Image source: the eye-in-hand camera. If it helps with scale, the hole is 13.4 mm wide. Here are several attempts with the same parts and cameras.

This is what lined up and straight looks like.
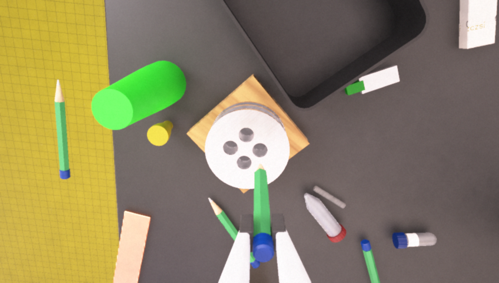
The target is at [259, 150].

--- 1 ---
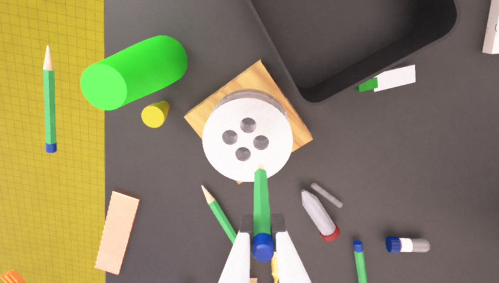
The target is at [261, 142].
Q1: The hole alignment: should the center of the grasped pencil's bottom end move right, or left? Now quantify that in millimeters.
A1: Right, 0.5 mm
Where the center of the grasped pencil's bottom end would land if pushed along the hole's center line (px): [260, 154]

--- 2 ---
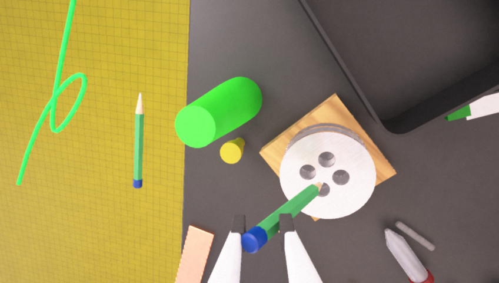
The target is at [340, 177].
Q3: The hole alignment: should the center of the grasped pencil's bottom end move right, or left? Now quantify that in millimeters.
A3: Right, 13.8 mm
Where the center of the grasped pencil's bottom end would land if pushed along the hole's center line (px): [322, 175]

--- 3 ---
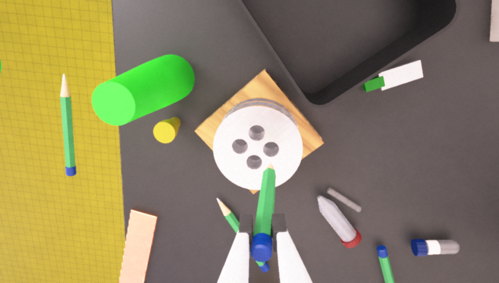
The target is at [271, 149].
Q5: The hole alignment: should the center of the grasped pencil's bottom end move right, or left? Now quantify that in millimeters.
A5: Right, 0.3 mm
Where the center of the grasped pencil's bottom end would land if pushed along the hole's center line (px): [270, 155]

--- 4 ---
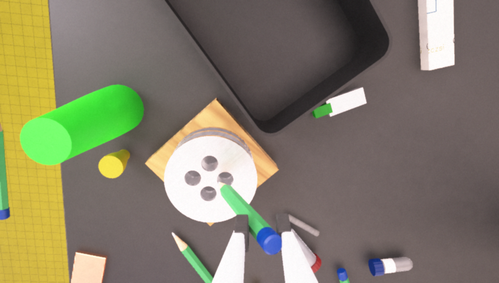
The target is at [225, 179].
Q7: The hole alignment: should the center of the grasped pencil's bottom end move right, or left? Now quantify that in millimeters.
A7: Right, 4.7 mm
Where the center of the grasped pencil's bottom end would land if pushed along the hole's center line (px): [219, 180]

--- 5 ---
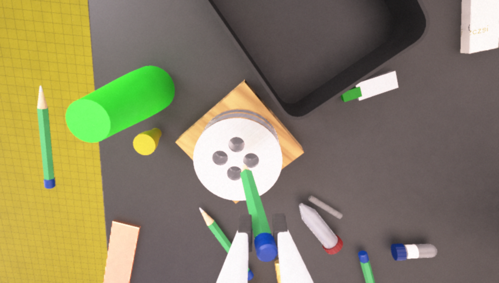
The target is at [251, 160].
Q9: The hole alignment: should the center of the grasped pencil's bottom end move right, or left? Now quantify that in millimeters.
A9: Right, 5.9 mm
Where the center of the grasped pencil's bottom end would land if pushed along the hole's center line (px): [244, 157]

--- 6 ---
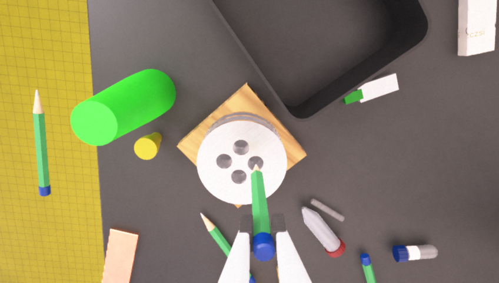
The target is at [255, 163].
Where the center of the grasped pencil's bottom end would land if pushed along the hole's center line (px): [255, 160]

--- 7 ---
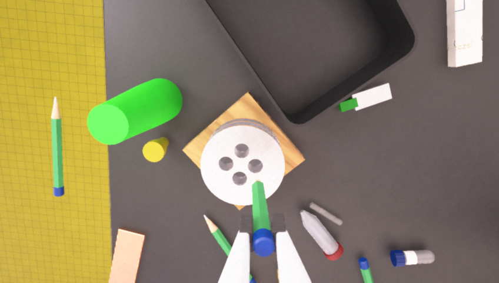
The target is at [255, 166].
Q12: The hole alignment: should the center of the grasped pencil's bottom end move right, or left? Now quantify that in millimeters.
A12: Left, 1.3 mm
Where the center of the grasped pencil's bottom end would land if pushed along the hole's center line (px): [256, 167]
